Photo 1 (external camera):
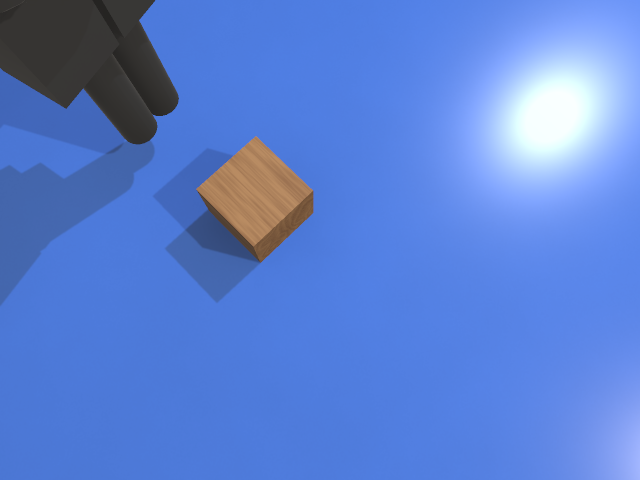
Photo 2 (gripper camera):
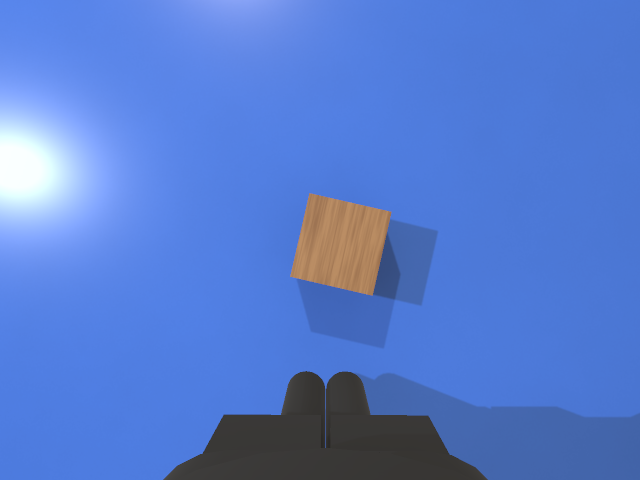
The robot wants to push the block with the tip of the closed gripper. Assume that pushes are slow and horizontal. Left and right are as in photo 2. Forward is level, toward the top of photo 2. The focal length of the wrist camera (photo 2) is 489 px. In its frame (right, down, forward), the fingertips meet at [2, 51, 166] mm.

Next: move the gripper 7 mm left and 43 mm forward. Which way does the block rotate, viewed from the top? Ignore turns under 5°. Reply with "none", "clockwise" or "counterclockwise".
clockwise

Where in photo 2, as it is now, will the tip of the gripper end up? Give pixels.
[305, 262]

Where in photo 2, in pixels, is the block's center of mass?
[339, 244]

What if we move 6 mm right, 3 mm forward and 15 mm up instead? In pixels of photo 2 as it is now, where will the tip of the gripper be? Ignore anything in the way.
[344, 395]
